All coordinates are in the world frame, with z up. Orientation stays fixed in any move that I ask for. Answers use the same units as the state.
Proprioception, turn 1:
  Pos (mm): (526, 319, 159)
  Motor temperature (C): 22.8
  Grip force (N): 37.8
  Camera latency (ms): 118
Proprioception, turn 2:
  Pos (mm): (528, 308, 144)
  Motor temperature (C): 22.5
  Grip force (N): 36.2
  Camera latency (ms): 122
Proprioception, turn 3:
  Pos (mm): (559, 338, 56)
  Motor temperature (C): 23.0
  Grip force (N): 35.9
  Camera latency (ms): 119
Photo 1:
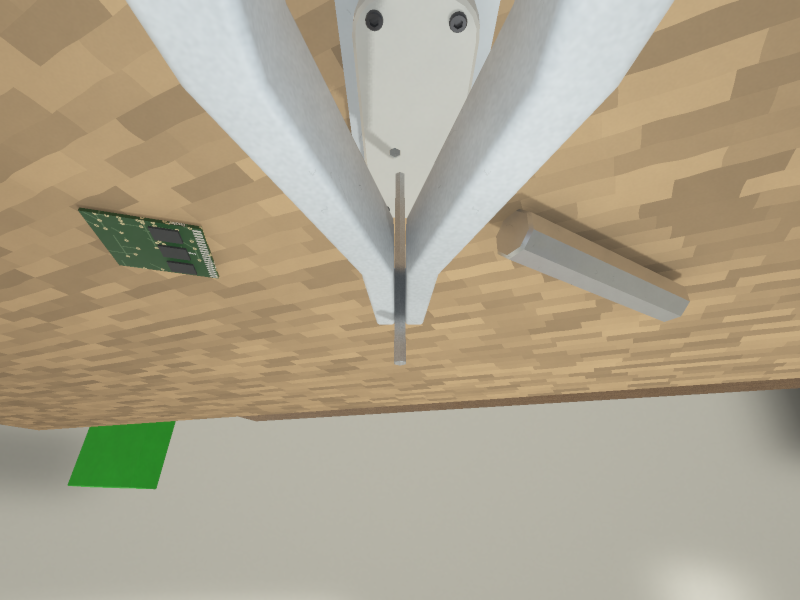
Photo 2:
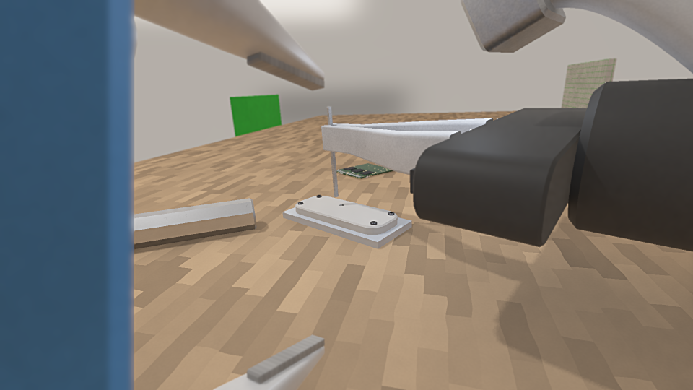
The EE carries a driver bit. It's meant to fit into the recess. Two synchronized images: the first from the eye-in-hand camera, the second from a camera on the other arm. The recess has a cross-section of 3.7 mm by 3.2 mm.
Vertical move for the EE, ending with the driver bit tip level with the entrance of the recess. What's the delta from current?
(0, 0, -6)
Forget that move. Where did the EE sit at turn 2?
(528, 308, 144)
